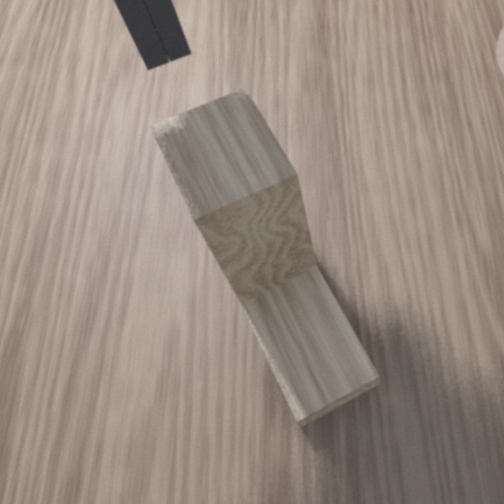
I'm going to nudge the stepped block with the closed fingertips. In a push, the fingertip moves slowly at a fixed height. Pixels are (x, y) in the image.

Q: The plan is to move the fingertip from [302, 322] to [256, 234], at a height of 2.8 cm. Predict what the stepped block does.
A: It slides along with almost no turn.
